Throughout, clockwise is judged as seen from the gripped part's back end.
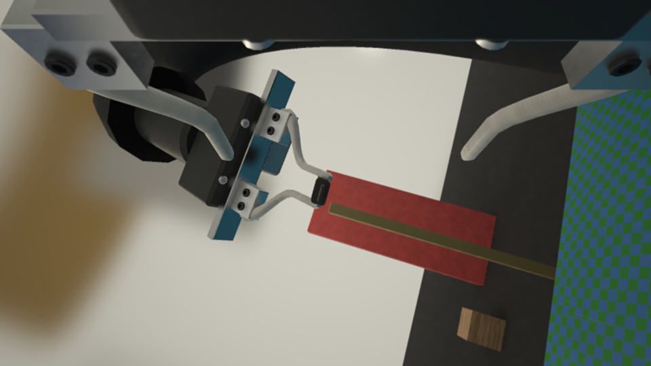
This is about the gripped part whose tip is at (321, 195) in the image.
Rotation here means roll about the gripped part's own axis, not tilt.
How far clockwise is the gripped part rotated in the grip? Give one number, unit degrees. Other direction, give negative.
6.4
